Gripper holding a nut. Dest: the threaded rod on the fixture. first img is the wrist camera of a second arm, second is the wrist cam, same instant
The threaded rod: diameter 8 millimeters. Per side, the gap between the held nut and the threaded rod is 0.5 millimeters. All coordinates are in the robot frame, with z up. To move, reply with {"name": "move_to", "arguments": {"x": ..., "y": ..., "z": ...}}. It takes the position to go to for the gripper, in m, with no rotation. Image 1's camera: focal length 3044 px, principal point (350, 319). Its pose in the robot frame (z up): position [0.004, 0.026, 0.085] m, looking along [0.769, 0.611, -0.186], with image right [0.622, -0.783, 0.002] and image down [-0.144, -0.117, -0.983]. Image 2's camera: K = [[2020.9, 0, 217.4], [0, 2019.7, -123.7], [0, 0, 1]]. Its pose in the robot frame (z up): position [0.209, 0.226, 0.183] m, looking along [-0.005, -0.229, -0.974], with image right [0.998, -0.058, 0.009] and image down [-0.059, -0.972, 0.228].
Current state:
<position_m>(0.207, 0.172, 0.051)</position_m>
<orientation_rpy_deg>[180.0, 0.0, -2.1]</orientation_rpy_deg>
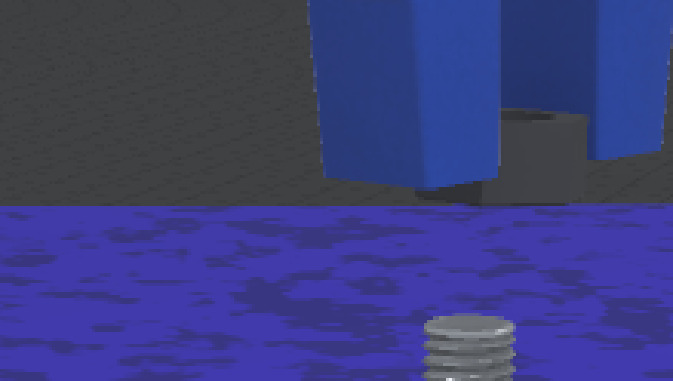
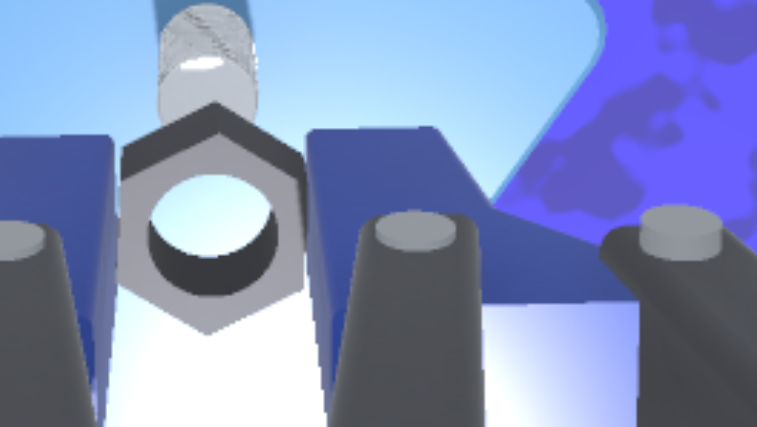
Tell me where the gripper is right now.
(0.207, 0.172, 0.051)
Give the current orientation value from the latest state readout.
[180.0, 0.0, -2.1]
